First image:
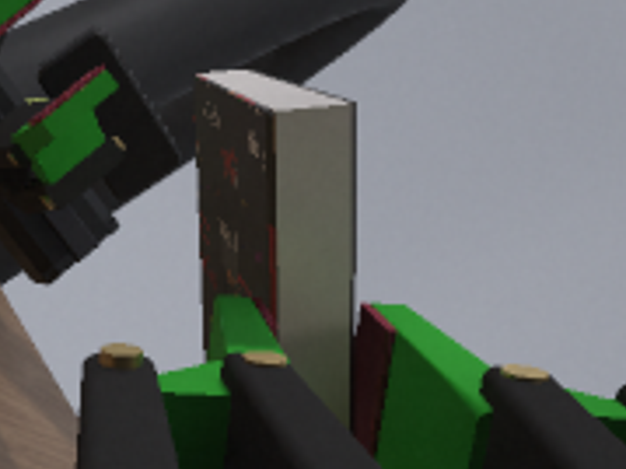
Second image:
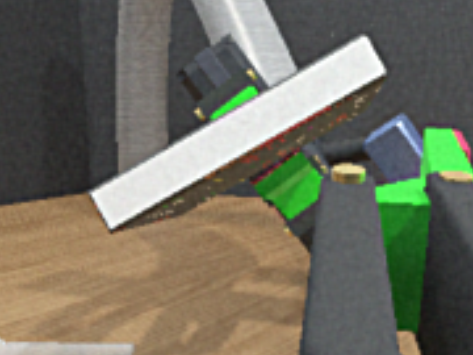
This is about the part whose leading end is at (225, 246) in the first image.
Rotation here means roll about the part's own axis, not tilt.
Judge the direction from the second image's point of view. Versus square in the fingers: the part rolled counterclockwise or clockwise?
clockwise

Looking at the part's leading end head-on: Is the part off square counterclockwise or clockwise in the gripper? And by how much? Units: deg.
clockwise, 7.6°
